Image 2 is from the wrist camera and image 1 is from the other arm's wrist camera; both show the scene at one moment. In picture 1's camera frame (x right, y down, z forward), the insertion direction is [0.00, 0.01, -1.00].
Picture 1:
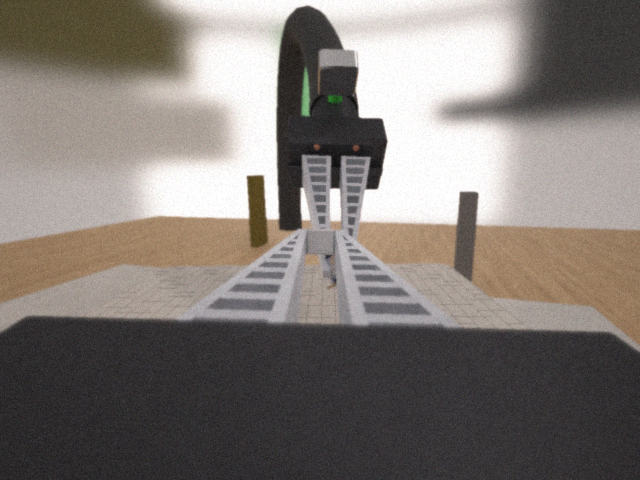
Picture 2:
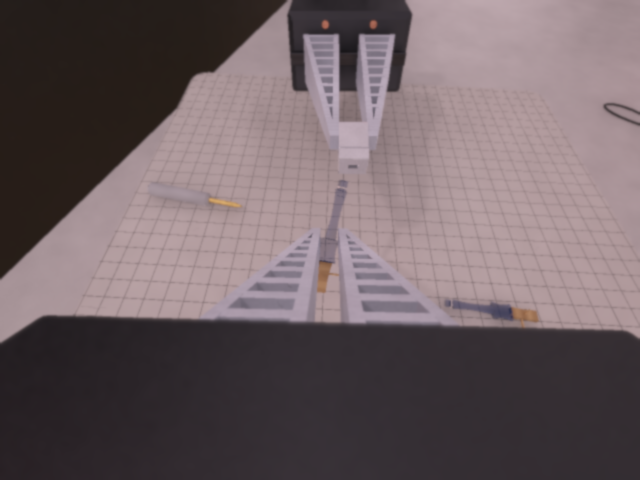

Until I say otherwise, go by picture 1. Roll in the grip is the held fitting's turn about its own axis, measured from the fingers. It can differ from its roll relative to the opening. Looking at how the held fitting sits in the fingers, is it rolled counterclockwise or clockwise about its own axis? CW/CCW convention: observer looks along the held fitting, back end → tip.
clockwise
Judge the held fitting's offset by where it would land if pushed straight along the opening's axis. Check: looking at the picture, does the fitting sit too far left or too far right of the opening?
Too far right
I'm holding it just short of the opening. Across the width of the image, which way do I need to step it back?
To the left.
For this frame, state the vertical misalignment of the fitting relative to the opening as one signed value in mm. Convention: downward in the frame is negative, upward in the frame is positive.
-7 mm
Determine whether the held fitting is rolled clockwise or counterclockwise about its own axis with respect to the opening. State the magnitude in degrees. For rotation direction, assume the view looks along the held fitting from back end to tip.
Can't tell exactly from this view: somewhere between 47 deg clockwise and 15 deg clockwise. I'd look again from closer, or from another side.
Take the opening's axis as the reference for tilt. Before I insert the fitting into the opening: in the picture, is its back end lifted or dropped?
Dropped
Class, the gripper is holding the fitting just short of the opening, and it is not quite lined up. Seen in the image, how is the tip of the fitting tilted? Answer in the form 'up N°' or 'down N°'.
up 27°
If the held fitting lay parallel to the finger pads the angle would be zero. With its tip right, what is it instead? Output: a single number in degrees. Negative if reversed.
-12
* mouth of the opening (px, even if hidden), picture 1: [320, 241]
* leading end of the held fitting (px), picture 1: [327, 253]
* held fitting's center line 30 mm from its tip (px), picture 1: [335, 271]
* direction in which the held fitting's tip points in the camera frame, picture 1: [-0.20, -0.45, -0.87]
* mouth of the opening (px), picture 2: [353, 166]
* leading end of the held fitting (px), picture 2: [343, 180]
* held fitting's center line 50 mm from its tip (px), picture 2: [322, 273]
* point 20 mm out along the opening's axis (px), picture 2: [353, 201]
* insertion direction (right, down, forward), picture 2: [0.03, -0.92, 0.40]
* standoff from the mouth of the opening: 4 mm
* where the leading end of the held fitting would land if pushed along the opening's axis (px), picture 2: [343, 174]
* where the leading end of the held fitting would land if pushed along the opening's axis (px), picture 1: [327, 253]
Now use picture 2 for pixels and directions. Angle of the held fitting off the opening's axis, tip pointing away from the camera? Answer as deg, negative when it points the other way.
-27
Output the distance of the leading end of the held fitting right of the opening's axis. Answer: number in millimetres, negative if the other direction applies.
-5
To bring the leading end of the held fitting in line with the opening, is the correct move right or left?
right
